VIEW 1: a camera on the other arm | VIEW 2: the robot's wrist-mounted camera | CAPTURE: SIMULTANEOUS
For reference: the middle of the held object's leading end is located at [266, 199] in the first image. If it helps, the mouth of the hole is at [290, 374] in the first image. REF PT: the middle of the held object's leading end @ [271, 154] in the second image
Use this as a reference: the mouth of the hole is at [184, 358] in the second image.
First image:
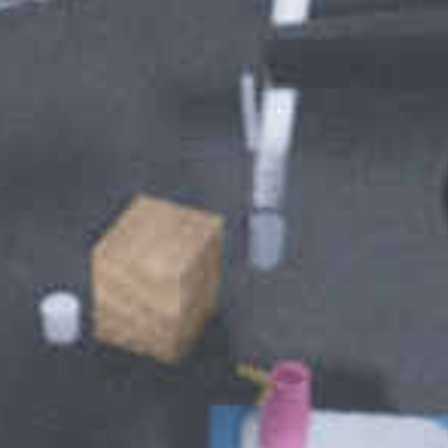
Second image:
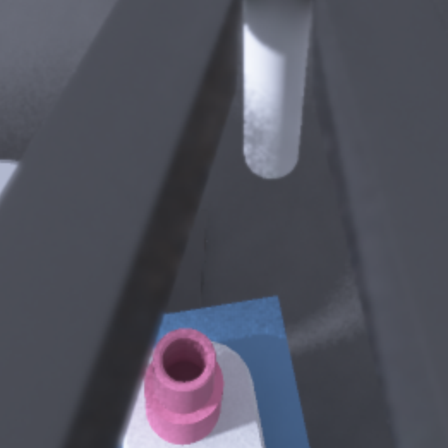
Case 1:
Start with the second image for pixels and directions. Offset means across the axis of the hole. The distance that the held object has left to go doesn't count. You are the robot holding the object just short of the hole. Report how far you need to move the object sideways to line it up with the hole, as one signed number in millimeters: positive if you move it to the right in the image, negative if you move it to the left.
-11.4 mm
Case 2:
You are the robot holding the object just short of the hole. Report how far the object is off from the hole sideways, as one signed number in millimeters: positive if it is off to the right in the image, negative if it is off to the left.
+11.4 mm
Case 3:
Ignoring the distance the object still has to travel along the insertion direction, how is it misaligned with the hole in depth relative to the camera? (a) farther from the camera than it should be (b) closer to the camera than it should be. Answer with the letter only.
a
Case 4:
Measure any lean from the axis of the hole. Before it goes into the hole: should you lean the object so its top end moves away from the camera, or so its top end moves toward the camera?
away
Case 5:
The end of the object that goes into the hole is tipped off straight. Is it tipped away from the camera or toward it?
away
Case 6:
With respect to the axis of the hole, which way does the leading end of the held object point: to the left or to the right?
right
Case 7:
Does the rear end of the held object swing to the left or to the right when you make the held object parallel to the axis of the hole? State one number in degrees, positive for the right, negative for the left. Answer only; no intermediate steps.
+3
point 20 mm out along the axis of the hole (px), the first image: [296, 328]
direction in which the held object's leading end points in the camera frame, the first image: [-0.05, 0.77, 0.64]
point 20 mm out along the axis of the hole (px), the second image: [185, 323]
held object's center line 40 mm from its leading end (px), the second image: [277, 18]
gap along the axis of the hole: 57.8 mm
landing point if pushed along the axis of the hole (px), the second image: [250, 288]
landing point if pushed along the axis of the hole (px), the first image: [254, 340]
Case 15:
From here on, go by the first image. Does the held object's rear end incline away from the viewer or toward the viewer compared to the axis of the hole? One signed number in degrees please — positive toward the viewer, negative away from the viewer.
+3
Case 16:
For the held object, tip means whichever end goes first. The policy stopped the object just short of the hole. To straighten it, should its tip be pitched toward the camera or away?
Its tip should be pitched toward the camera.
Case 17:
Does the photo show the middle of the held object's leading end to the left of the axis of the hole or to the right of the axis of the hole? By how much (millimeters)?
left, 13.1 mm
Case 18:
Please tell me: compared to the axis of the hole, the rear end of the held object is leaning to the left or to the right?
right
